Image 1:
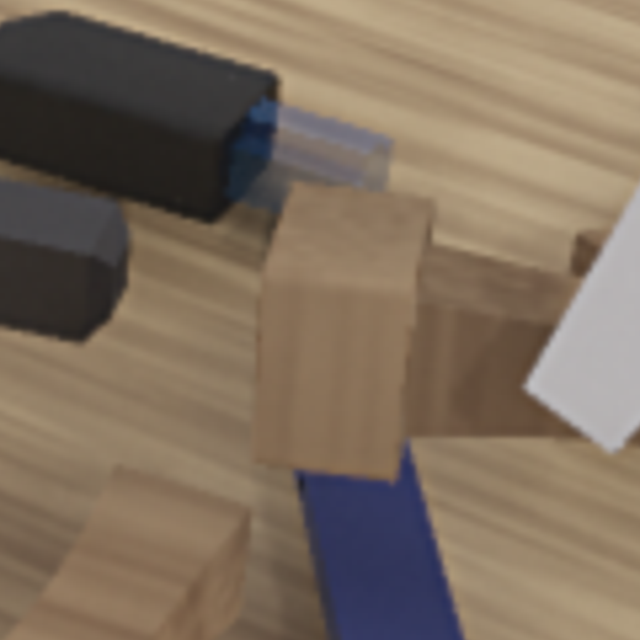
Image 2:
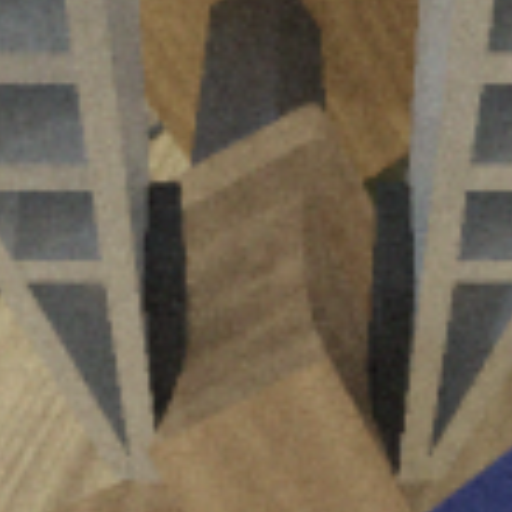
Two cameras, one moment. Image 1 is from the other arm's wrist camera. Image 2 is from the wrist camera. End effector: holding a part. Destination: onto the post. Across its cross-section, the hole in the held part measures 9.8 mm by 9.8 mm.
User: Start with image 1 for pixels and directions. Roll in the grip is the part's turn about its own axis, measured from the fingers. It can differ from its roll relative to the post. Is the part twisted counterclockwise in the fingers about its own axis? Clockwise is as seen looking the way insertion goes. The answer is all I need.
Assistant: Yes
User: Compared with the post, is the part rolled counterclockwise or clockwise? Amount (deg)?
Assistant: Clockwise, 5.2°
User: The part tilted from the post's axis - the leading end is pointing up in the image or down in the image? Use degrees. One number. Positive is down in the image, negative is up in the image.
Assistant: 4.7
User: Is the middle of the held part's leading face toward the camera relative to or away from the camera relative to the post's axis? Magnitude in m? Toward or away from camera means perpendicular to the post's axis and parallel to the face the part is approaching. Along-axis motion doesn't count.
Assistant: Away, 0.001 m
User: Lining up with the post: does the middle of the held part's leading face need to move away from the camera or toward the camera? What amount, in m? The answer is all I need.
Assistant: Toward, 0.001 m
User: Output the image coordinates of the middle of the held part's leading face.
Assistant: (271, 320)
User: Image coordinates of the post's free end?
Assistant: (121, 277)
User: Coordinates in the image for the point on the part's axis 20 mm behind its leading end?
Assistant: (495, 348)
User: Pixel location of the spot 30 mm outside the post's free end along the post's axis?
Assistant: (449, 344)
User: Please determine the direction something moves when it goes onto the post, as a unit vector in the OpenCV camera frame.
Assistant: [-0.96, -0.20, 0.20]
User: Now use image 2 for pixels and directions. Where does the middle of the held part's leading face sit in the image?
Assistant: (269, 256)
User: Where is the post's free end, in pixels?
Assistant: (261, 190)
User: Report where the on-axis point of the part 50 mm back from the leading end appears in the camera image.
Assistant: (287, 481)
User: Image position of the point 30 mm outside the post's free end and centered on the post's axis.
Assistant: (258, 316)
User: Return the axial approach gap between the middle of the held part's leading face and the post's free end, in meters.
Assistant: 0.014 m
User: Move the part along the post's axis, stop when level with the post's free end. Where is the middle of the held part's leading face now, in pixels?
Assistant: (270, 202)
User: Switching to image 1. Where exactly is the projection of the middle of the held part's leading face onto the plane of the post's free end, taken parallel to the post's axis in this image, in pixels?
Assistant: (120, 289)
